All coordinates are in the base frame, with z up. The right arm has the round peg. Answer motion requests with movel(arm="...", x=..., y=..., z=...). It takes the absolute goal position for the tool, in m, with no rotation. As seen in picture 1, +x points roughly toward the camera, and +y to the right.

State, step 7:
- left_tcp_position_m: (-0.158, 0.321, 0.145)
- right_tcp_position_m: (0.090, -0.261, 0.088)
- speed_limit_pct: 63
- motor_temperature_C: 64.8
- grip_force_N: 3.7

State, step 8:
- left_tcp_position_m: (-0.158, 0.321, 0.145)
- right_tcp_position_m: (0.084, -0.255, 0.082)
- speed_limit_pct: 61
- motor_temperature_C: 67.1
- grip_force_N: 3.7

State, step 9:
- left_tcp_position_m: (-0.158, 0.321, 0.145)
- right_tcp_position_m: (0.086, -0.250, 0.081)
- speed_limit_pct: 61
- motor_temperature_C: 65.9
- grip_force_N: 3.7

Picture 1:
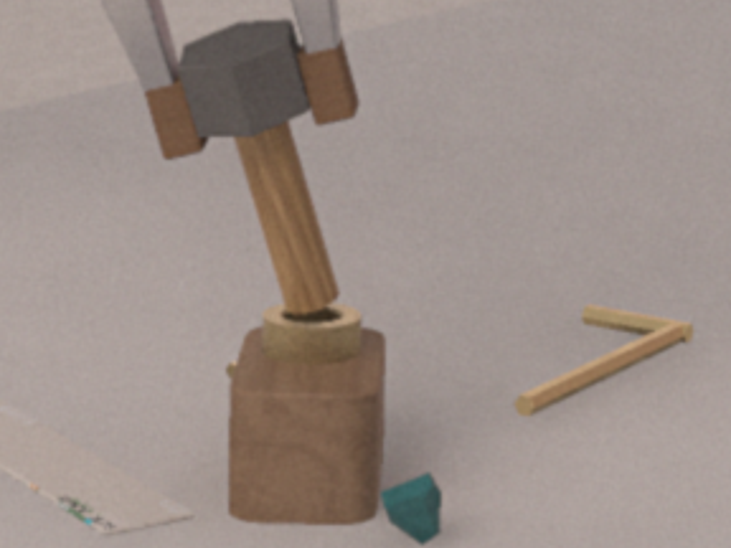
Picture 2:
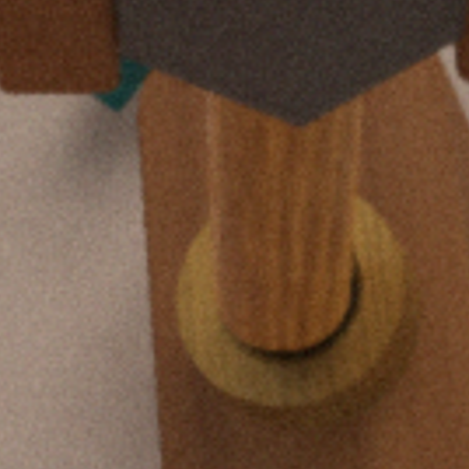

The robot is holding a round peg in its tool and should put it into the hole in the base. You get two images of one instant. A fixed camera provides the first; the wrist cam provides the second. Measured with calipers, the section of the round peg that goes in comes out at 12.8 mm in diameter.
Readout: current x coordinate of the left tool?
-0.158 m

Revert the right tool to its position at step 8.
movel(arm="right", x=0.084, y=-0.255, z=0.082)
